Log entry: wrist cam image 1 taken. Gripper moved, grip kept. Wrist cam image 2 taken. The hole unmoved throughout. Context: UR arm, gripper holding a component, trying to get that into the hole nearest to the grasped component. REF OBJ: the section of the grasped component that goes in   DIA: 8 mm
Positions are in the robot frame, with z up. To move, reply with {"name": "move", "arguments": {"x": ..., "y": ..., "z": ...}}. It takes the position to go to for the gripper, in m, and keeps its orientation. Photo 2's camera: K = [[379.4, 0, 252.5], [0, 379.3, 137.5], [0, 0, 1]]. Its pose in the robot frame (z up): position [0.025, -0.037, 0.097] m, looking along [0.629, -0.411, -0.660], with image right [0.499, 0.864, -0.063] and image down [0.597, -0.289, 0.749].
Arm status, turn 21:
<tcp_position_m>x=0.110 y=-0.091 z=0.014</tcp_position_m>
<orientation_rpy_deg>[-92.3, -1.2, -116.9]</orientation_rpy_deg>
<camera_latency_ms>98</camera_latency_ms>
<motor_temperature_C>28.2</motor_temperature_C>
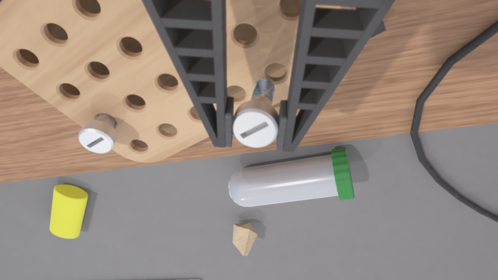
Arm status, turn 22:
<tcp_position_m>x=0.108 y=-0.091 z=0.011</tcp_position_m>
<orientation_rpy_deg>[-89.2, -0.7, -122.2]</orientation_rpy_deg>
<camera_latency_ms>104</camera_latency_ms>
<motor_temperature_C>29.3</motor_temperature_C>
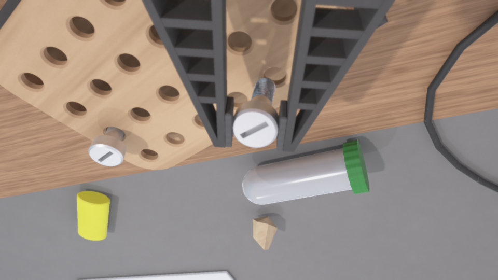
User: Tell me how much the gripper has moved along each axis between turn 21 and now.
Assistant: x=-0.002 y=0.000 z=-0.003
